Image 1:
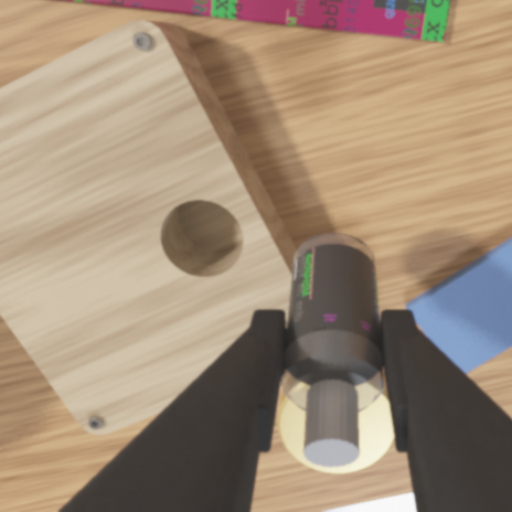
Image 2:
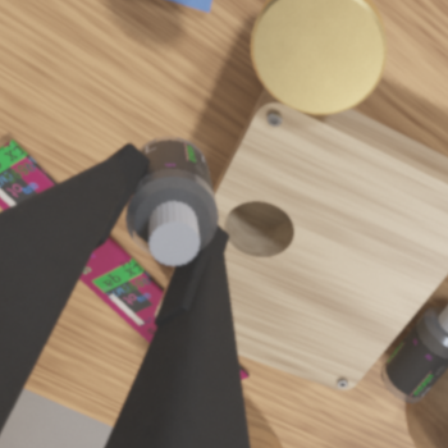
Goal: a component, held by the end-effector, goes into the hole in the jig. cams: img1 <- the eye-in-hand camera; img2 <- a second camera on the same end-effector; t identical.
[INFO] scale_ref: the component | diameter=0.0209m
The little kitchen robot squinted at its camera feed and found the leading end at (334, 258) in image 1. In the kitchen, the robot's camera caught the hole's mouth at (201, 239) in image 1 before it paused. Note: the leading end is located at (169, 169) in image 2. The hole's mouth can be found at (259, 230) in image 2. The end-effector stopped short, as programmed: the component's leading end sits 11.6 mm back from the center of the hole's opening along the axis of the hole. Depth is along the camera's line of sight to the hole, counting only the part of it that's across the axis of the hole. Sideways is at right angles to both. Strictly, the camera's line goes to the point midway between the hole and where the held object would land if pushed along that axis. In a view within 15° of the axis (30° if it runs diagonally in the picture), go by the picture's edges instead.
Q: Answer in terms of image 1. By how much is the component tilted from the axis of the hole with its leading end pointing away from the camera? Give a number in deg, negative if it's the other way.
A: -20
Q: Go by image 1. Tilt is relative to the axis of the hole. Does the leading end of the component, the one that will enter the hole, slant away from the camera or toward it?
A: toward
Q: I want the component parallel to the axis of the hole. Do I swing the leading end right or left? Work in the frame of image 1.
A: right
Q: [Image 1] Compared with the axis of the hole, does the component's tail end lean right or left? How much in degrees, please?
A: right, 6°
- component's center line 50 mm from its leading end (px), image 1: (331, 447)
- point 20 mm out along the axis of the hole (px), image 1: (182, 269)
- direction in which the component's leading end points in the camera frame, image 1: [0.01, -0.61, 0.79]
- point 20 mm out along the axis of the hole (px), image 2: (250, 269)
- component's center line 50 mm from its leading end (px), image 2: (174, 241)
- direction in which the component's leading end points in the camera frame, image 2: [-0.29, -0.36, 0.89]
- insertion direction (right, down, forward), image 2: [0.00, -0.56, 0.83]
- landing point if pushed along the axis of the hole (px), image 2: (179, 149)
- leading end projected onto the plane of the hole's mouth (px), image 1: (334, 241)
